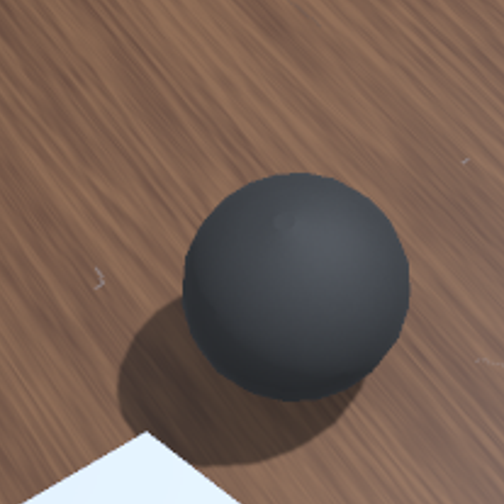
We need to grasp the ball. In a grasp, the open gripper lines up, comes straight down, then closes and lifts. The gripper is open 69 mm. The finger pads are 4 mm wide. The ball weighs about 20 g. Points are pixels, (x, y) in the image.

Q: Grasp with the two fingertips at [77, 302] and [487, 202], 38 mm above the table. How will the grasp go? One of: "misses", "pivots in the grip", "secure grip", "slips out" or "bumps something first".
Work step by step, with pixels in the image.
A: Way in: clear.
The fingers overlap it by 2 mm from their tips.
They meet a corner or a slope.
That's too steep for friction to hold.
Answer: slips out
